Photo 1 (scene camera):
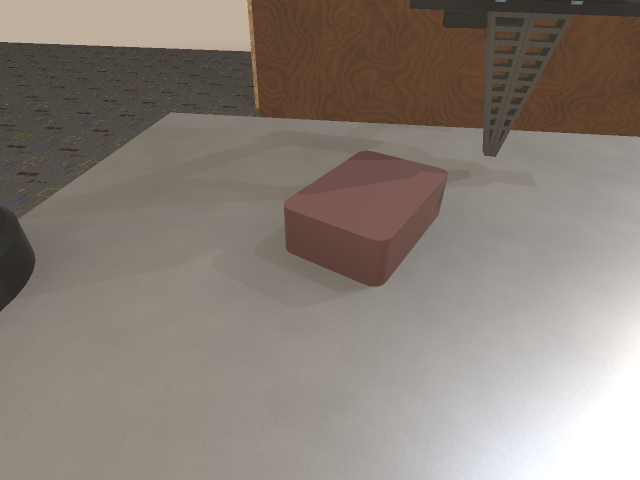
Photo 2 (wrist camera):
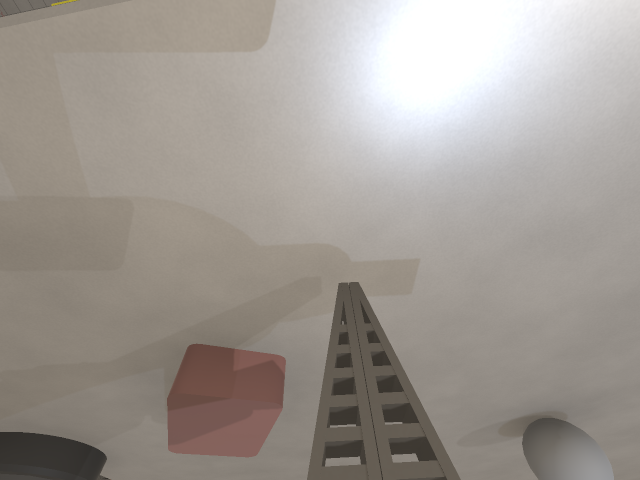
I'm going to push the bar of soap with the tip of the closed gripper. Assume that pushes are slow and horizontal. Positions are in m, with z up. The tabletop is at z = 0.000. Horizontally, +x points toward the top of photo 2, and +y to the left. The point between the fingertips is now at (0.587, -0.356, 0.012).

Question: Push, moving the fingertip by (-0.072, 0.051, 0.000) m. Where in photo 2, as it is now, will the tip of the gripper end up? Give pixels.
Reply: (239, 391)

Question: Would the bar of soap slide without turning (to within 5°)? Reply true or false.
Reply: true
